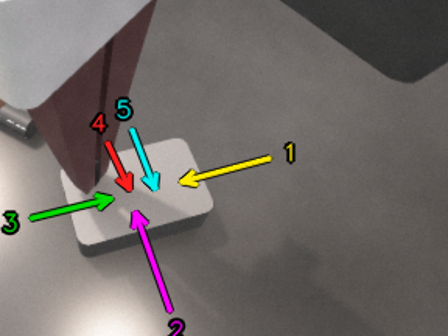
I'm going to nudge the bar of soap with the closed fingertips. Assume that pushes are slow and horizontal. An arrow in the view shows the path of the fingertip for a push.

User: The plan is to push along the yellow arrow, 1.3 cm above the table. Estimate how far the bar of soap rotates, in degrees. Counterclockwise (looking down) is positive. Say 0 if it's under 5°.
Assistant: 0
